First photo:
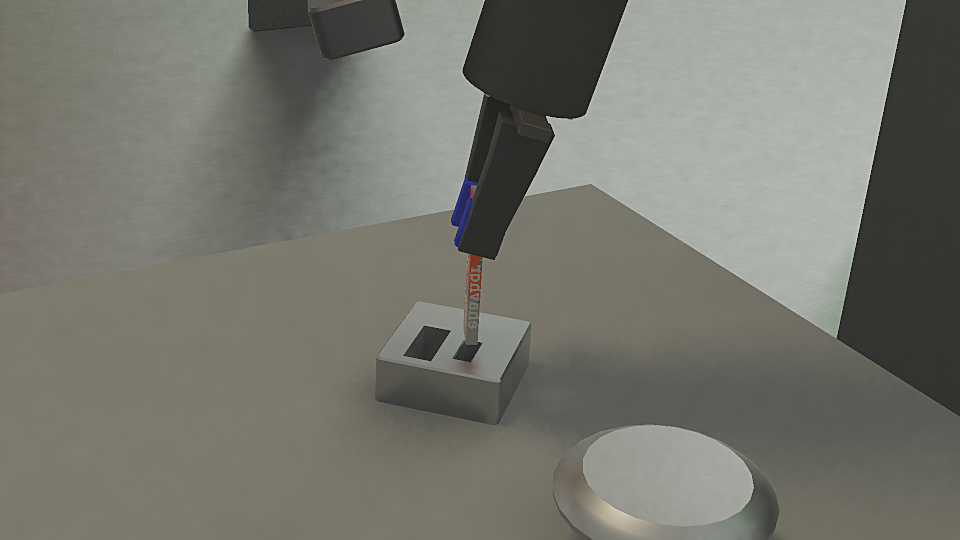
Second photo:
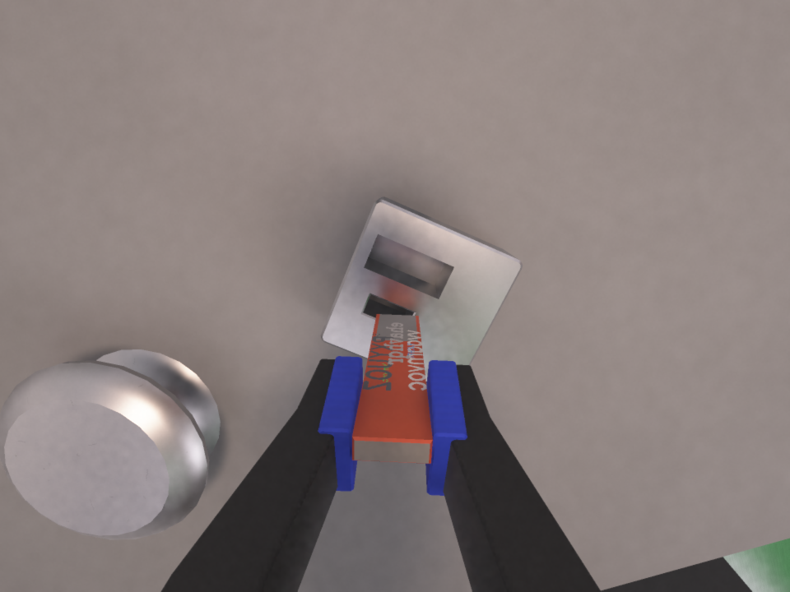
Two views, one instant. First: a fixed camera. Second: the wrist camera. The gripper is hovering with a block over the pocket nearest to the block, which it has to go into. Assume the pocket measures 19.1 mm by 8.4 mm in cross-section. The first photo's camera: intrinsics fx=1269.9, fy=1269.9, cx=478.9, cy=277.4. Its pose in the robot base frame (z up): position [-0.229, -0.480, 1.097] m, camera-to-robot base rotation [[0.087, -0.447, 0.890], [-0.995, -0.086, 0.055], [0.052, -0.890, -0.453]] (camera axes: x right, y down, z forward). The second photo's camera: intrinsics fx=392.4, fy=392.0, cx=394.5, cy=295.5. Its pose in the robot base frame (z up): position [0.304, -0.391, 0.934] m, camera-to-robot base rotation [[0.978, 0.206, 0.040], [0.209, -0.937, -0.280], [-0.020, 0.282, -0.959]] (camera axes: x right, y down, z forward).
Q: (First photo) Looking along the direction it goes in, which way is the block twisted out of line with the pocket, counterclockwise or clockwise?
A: It's twisted 21.1° counterclockwise out of line.

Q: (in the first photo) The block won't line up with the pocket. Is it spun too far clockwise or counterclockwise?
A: It's spun 21.1° too far counterclockwise.

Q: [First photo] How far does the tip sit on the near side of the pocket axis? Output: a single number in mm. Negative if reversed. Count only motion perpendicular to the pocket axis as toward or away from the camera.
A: -3.9

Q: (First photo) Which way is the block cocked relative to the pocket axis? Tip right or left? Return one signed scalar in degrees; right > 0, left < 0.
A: 0.0

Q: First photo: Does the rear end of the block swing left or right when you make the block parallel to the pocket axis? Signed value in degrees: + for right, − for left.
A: 0.0

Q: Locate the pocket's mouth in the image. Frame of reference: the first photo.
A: (467, 350)

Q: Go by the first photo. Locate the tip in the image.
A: (470, 336)

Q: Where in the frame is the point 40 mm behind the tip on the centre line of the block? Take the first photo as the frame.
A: (474, 263)

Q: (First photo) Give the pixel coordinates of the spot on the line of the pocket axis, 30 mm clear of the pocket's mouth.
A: (470, 296)

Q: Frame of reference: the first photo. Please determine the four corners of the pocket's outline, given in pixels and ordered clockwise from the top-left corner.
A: (464, 340), (481, 343), (470, 361), (453, 358)

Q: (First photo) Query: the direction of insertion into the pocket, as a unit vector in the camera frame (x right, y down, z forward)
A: [-0.05, 0.89, 0.45]

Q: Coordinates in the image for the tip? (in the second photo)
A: (397, 321)

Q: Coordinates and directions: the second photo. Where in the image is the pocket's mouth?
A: (388, 313)

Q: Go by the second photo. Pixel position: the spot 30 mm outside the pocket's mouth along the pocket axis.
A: (385, 342)

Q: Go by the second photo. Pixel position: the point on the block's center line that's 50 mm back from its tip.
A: (394, 385)

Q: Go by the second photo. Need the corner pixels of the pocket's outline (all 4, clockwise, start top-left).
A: (370, 294), (414, 313), (405, 330), (362, 313)

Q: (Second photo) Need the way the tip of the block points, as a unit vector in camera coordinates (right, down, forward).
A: [0.02, -0.28, 0.96]

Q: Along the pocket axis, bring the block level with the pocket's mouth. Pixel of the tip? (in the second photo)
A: (397, 316)

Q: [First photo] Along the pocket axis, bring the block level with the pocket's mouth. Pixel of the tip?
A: (469, 346)

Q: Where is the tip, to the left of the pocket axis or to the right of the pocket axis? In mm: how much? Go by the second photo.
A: right, 3.8 mm
